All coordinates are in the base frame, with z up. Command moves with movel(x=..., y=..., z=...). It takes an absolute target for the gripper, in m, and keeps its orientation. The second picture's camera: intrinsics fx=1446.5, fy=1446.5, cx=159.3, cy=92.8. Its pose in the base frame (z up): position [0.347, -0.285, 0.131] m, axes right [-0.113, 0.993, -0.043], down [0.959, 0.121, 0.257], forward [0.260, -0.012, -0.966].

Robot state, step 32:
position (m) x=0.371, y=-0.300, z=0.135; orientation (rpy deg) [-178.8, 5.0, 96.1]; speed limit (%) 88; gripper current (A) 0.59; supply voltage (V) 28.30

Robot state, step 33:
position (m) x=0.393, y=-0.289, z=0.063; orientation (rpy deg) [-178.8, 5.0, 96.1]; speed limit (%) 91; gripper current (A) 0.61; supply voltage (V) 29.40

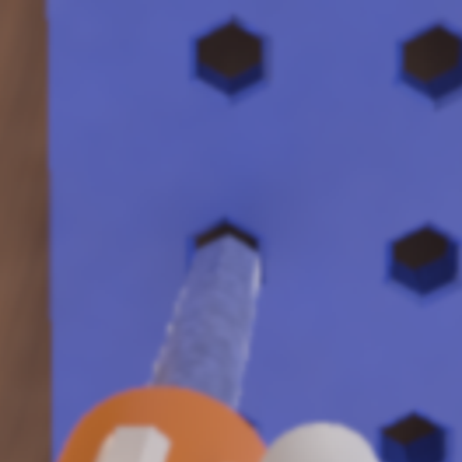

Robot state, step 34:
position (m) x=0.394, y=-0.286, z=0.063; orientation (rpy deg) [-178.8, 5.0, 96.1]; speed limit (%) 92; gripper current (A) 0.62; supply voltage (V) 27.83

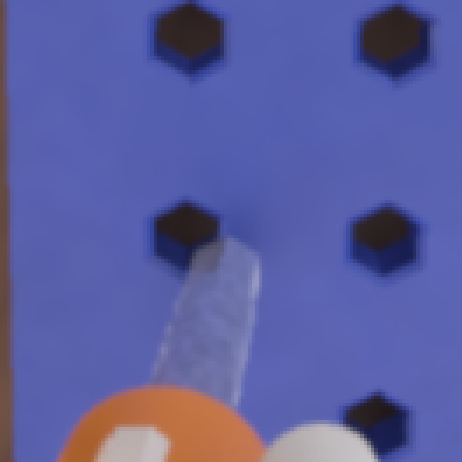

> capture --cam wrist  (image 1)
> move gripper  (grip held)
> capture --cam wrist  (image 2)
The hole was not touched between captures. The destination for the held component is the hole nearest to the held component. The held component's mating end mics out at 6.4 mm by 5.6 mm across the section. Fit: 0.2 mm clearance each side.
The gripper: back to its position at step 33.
movel(x=0.393, y=-0.289, z=0.063)
